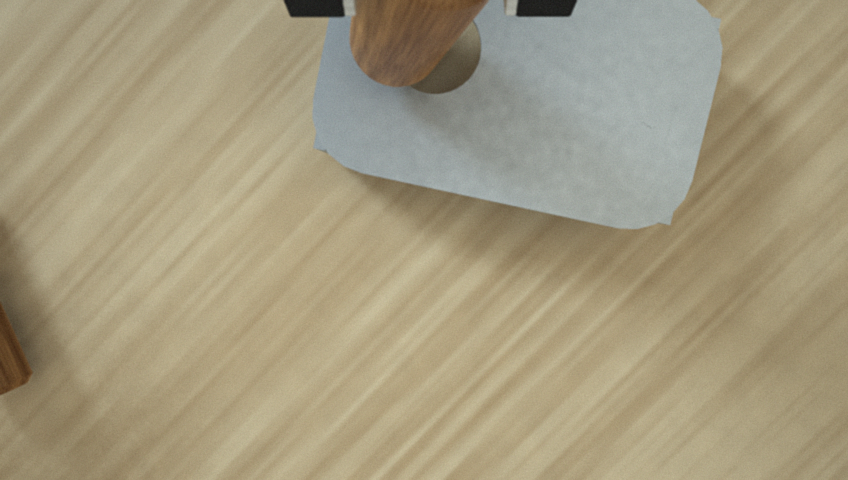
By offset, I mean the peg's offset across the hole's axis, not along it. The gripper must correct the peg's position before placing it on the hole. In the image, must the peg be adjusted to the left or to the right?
To the right
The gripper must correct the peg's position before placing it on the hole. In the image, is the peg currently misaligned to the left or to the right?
To the left
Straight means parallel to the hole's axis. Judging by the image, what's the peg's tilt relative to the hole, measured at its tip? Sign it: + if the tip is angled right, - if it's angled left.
-9.4°
